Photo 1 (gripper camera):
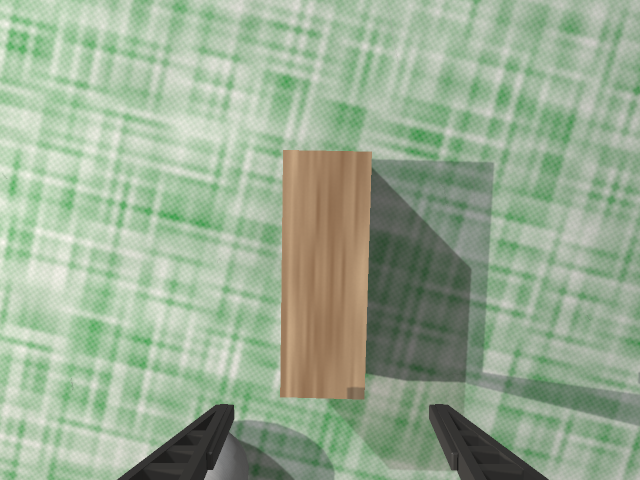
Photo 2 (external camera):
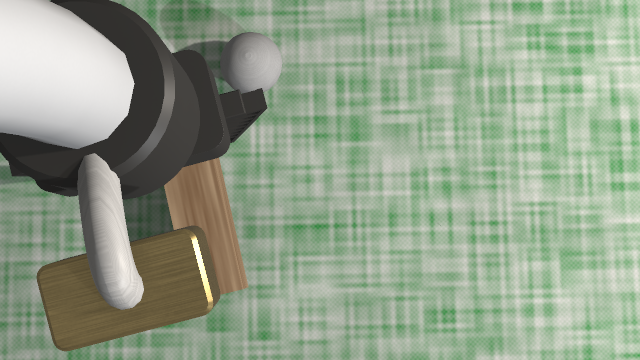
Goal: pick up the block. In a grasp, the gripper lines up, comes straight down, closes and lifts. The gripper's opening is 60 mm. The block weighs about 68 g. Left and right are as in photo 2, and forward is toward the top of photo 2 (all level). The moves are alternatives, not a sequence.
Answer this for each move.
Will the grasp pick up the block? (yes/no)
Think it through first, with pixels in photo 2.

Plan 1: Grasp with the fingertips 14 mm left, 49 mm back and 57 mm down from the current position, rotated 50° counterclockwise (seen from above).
Open fingertips: (143, 289) and (186, 201)
Their height above the table: 12 mm
Way in: a finger hits the block at (182, 197).
Answer: no

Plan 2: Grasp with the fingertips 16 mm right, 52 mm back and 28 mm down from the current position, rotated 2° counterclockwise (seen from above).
Open fingertips: (156, 265) and (254, 234)
Their height above the table: 42 mm
Way in: clear.
Between the pads: nothing. They close 2 mm short of it.
Answer: no

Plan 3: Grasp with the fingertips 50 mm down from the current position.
Open fingertips: (139, 178) and (233, 152)
Their height above the table: 19 mm
Way in: clear.
The fingers overlap it by 20 mm from their tips.
Width at the pads: 30 mm
Once gripped, the pads press on it head-on.
Weight: about 68 g
Center of mass: (204, 221), 36 mm horizontally from the middle of where it's gripped
The pads can hold that.
Answer: yes
